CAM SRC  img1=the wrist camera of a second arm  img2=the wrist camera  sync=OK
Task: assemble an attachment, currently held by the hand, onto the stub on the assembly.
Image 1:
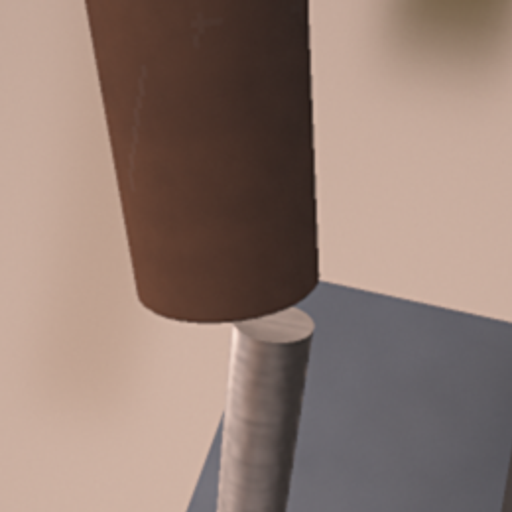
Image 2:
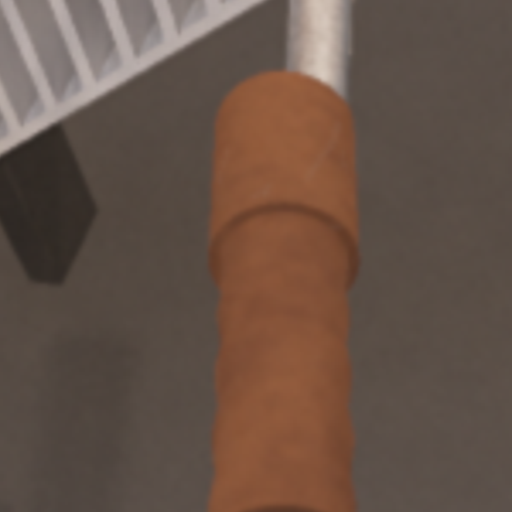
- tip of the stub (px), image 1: (272, 321)
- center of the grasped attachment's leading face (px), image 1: (228, 287)
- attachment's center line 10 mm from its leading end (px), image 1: (209, 112)
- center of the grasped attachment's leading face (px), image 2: (284, 129)
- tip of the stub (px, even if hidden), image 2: (315, 125)
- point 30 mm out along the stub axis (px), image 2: (301, 434)
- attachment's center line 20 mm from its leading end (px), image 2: (283, 301)
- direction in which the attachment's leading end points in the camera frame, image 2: [-0.01, -0.81, 0.59]
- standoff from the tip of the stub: 3.1 mm
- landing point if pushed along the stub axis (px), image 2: (286, 100)
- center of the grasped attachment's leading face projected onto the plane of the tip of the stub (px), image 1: (225, 332)
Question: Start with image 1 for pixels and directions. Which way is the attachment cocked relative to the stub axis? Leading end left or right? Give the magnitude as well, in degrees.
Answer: 10° right
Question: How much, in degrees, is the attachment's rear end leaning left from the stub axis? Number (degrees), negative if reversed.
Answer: 10
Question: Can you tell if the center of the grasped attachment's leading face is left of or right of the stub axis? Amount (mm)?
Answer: 3.0 mm left
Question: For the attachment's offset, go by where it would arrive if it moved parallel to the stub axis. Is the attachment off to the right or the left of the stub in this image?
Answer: The left
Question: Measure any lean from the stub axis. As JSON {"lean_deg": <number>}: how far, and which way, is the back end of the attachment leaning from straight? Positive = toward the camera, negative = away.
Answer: {"lean_deg": -4}
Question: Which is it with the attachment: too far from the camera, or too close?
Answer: Too close to the camera, 2.0 mm.
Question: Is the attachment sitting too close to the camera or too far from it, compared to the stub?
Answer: Too close
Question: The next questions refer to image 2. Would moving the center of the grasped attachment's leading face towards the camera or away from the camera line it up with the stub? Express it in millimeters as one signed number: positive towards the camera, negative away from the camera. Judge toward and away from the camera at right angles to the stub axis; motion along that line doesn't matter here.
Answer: -2.6
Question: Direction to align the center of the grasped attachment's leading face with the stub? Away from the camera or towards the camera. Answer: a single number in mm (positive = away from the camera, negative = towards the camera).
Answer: 2.6
